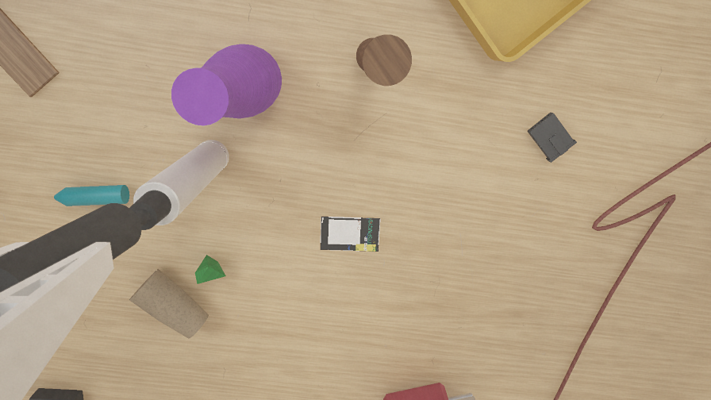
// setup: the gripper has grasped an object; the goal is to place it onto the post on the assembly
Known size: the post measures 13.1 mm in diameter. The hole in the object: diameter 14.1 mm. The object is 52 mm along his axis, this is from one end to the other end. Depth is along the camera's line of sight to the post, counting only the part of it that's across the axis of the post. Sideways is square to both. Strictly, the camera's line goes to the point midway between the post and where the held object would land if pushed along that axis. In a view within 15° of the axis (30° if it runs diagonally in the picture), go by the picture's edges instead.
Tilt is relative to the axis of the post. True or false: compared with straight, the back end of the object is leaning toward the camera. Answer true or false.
false
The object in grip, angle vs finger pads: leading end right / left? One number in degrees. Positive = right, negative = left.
6
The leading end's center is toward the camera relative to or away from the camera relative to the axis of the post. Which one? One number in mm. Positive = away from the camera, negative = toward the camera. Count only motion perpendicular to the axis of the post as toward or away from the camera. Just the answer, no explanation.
-5.2
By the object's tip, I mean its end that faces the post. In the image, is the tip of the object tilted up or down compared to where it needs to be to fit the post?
down
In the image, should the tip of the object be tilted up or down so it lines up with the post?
up
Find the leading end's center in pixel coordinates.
(118, 225)
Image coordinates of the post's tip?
(131, 225)
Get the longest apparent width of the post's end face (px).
11 px
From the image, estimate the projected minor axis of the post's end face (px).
9 px
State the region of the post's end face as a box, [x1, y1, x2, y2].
[126, 220, 137, 230]
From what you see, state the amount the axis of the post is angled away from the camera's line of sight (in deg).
31°
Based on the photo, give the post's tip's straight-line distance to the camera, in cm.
20.1 cm
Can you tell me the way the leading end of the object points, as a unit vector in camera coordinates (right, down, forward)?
[0.10, -0.28, 0.95]
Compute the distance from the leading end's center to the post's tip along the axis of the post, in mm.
14.7 mm
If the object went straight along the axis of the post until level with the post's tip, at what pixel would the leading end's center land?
(136, 211)
